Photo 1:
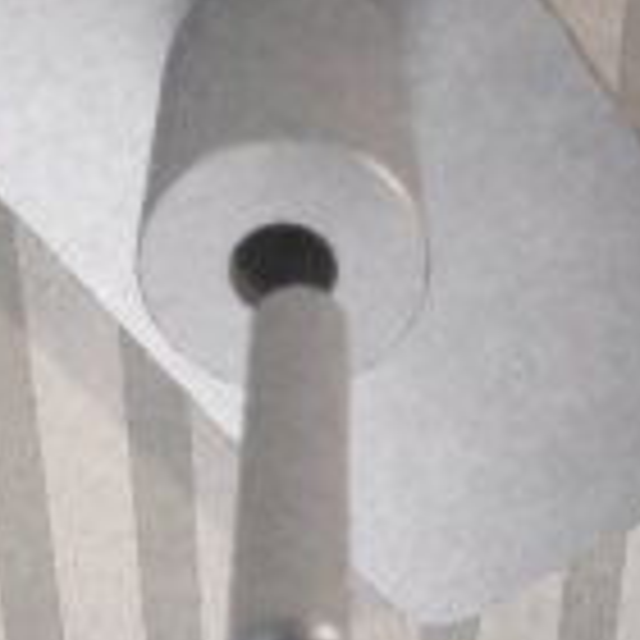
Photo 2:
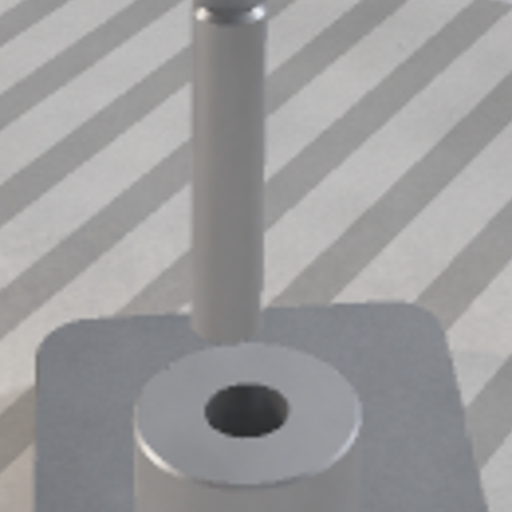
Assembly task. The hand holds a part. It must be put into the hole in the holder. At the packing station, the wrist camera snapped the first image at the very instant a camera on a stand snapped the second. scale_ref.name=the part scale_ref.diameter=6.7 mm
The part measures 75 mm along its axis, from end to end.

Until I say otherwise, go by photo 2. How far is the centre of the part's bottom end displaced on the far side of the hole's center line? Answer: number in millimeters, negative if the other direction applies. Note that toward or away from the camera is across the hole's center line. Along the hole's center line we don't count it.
-0.6
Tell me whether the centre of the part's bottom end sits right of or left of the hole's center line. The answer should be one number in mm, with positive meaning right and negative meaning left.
-1.8
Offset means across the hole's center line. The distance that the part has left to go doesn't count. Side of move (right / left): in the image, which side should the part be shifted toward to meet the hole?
Right
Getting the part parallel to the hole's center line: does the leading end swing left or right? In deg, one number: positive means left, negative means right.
-1
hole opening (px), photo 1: (283, 271)
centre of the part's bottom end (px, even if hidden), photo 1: (299, 323)
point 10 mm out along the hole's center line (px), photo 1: (282, 344)
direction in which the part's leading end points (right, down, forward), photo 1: [0.00, -0.60, 0.80]
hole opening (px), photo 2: (247, 410)
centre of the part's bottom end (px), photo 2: (226, 327)
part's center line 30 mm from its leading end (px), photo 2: (229, 39)
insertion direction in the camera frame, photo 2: [0.00, 0.94, 0.33]
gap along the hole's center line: 9.7 mm
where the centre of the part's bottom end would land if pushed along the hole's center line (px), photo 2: (227, 415)
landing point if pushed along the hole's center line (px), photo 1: (299, 252)
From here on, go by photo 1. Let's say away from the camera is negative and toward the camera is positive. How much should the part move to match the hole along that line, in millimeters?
-1.6 mm
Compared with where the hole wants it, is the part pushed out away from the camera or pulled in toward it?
Pulled in
